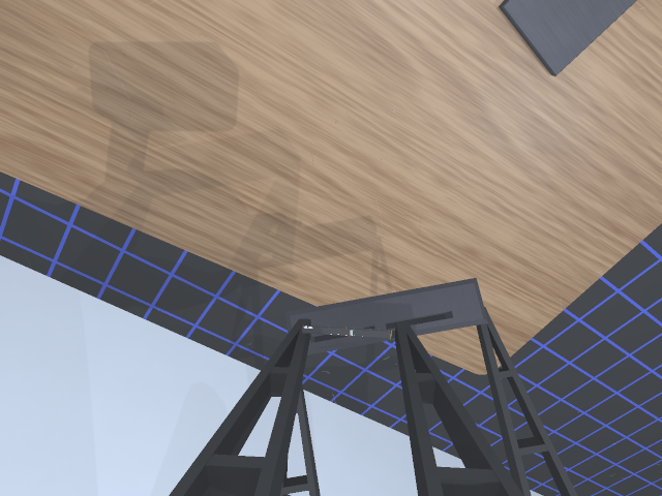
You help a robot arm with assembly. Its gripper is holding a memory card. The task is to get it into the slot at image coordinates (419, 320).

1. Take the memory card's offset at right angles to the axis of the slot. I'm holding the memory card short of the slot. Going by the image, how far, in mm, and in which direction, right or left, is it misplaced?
20.2 mm, left
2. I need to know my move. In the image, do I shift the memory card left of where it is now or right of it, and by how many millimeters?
Right of it, 20.2 mm
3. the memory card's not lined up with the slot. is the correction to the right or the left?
to the right
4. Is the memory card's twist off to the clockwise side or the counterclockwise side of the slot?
clockwise
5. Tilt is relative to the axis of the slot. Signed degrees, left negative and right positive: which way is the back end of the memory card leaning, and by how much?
-9°
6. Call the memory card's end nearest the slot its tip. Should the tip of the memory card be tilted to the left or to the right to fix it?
The tip should be tilted to the left.
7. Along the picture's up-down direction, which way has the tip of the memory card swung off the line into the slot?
Upward
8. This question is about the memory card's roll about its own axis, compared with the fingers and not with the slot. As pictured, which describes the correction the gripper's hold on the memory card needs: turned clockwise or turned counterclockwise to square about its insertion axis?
It needs to be turned counterclockwise.
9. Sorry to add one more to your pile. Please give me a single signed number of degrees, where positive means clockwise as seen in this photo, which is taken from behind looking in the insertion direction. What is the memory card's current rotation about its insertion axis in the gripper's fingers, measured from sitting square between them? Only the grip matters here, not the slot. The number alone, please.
2
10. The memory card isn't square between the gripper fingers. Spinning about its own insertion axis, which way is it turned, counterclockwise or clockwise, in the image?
clockwise
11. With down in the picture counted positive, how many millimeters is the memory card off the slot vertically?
4.1 mm
